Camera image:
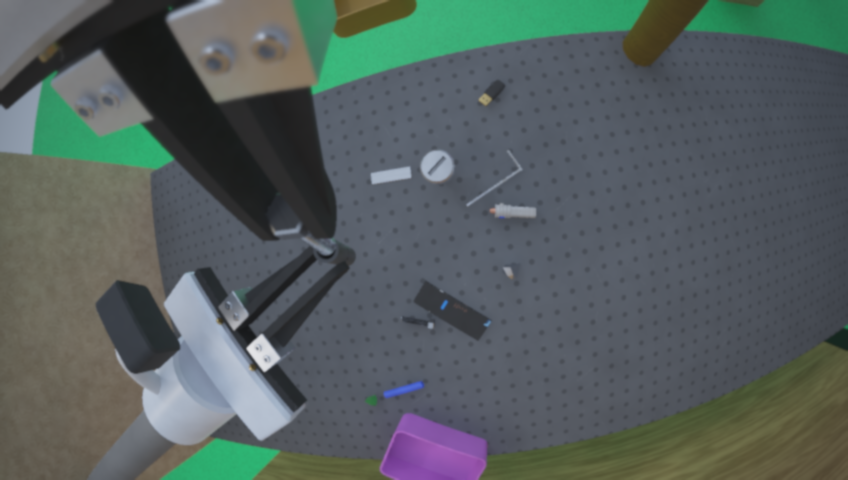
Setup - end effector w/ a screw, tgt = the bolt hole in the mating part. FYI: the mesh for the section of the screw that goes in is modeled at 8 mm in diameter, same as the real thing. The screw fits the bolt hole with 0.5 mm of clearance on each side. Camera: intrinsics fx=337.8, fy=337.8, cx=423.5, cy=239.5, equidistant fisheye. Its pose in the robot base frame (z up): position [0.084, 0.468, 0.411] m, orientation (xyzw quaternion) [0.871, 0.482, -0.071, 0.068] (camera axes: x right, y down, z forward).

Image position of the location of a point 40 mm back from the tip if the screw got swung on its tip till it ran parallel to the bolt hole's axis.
(295, 232)

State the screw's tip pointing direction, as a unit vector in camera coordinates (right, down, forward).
[0.01, 0.24, 0.97]

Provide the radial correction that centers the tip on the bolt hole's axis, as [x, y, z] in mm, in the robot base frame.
[-2.3, -4.2, 1.3]

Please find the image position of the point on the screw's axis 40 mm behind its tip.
(288, 214)

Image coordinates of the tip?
(327, 245)

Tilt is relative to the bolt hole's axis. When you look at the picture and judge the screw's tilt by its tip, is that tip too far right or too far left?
The tip is too far right.

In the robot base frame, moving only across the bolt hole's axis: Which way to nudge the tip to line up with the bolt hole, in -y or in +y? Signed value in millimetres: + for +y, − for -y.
-4.2

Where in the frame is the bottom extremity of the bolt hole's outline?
(325, 259)

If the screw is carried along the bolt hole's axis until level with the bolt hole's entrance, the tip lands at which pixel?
(336, 248)

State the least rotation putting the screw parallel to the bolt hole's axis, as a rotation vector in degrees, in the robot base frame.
[1, 8, -2]

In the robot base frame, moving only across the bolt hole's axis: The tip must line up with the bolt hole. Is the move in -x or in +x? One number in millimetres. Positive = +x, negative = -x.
-2.3

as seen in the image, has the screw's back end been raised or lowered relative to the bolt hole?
it's been raised.

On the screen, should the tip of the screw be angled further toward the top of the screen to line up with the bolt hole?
Yes

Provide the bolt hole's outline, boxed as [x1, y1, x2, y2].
[316, 239, 335, 259]
